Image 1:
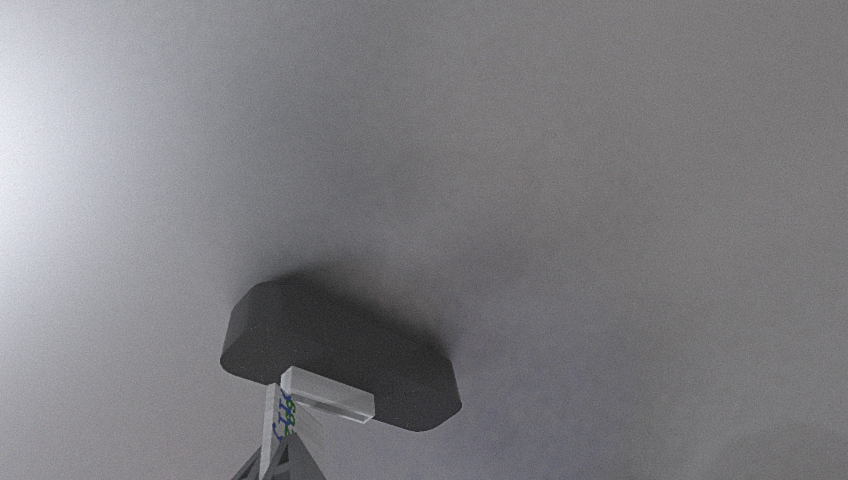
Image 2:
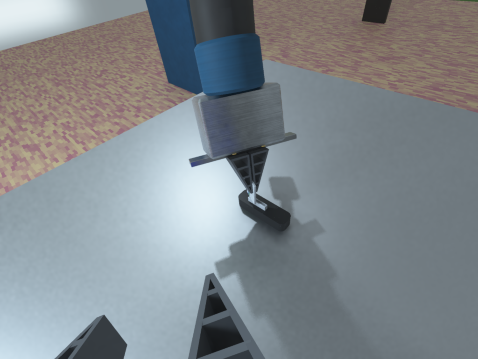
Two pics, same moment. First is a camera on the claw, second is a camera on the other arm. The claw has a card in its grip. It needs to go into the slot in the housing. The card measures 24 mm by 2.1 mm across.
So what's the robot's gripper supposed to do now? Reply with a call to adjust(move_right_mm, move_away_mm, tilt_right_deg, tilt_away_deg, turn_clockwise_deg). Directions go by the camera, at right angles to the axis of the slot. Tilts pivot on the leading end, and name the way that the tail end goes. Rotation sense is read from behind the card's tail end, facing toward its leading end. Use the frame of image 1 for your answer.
adjust(8.1, 3.5, -2, 1, -27)

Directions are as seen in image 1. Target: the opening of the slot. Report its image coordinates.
[329, 408]

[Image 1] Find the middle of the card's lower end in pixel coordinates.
[297, 406]

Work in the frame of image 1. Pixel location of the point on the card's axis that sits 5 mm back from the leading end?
[296, 425]

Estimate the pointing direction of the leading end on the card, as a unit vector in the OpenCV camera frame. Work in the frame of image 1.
[-0.20, -0.61, 0.76]

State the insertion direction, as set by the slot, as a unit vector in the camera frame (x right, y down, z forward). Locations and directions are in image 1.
[-0.16, -0.63, 0.76]

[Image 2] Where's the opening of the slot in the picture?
[257, 200]

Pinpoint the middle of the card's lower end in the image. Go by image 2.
[251, 197]

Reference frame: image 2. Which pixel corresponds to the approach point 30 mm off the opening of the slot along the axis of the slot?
[256, 184]

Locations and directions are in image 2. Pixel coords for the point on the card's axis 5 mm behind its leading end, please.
[251, 195]

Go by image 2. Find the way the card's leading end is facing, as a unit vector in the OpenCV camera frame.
[0.04, 0.72, 0.70]

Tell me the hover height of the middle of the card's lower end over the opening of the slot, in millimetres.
1

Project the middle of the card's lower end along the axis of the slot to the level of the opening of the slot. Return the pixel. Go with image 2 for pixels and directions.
[251, 198]

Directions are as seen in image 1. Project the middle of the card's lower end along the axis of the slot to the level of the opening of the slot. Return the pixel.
[297, 402]

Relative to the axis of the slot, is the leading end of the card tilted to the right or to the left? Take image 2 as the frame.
left

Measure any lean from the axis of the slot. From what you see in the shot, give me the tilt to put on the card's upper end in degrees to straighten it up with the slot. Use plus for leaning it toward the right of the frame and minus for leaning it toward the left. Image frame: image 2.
-2.3°
